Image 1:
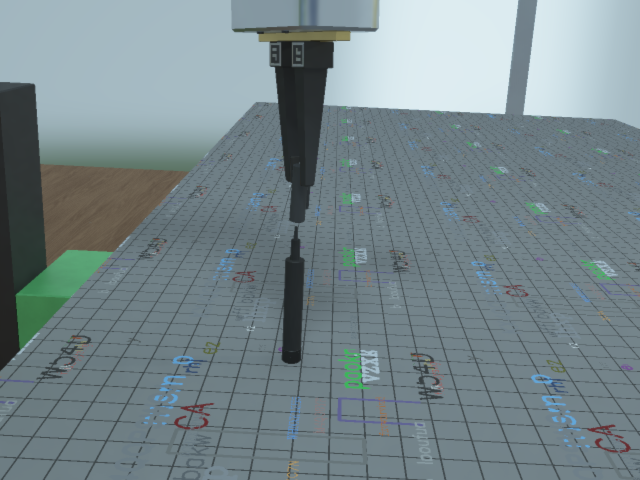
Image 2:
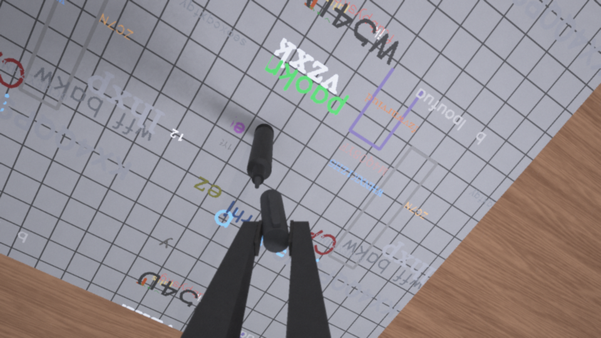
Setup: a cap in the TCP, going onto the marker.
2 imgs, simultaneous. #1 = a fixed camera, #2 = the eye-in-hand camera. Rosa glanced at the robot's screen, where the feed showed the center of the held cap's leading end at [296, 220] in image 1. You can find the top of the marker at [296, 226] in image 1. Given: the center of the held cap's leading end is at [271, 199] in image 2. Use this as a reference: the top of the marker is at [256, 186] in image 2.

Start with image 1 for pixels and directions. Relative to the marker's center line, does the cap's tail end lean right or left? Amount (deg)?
2° right
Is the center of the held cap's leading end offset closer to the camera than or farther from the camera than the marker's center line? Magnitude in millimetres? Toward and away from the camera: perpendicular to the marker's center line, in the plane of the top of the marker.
8 mm closer
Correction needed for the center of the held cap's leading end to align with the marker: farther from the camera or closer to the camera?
Farther
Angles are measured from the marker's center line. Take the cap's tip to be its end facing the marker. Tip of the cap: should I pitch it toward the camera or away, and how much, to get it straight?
Toward, 4°
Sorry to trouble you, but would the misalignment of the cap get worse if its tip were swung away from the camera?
Yes
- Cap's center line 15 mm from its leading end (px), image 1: [298, 200]
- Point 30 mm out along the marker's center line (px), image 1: [297, 186]
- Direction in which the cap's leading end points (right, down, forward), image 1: [-0.08, 0.93, 0.35]
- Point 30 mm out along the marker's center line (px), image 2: [253, 213]
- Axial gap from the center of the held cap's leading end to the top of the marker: 7 mm
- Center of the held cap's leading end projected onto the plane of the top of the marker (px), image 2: [271, 193]
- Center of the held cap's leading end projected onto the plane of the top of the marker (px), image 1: [296, 229]
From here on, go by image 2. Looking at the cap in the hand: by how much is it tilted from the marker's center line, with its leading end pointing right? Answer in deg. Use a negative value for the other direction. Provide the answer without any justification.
-4
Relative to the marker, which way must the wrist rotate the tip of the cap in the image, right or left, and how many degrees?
Right, 4 degrees
